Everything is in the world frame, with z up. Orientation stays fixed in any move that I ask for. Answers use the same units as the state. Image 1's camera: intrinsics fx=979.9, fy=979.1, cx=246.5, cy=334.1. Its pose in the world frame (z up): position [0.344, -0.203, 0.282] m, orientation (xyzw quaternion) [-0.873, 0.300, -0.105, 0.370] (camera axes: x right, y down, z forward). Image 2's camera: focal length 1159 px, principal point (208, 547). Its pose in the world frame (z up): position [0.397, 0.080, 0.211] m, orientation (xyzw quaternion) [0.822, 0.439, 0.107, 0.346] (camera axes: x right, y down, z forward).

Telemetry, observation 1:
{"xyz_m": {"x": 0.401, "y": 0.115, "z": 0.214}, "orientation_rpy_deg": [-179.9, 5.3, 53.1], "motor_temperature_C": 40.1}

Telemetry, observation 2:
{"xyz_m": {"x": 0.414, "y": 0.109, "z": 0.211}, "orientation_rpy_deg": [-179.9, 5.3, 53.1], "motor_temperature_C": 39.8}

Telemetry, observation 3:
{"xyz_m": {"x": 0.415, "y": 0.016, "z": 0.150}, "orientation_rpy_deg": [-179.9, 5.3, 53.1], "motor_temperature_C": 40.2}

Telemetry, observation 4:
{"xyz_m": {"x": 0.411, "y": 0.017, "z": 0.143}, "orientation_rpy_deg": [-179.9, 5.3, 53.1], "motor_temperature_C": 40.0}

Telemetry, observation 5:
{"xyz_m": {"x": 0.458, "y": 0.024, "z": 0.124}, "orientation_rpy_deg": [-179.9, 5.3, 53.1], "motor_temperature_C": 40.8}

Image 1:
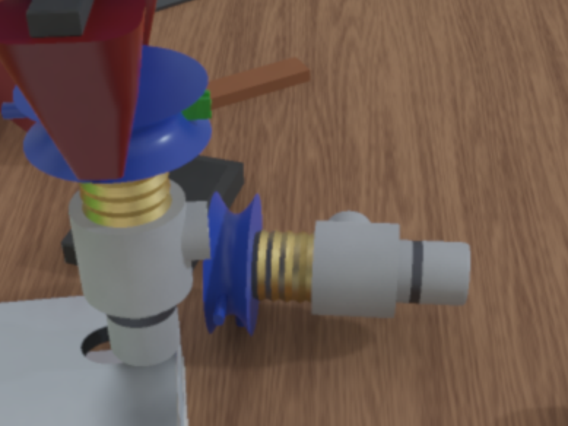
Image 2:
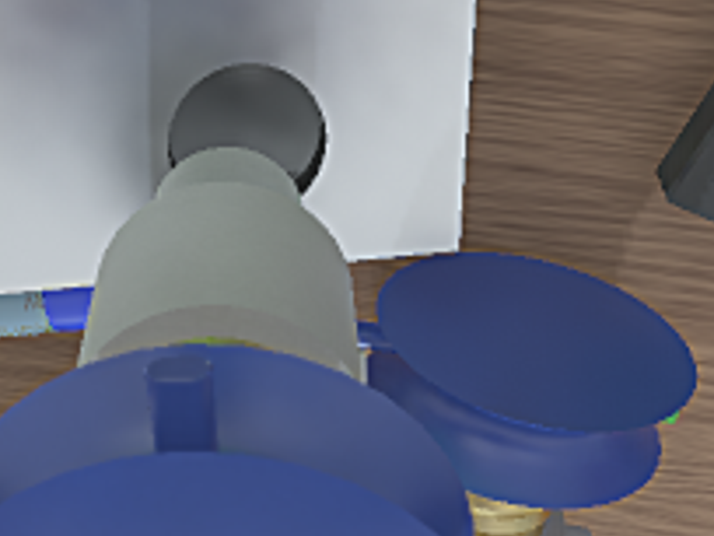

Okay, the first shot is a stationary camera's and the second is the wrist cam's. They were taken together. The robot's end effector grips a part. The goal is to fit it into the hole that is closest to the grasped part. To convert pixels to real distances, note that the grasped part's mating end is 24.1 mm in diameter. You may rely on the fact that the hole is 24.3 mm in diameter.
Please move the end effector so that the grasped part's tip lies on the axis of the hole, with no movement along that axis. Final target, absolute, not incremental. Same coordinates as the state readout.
{"x": 0.451, "y": 0.033, "z": 0.123}
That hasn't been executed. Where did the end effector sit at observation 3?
{"x": 0.415, "y": 0.016, "z": 0.150}
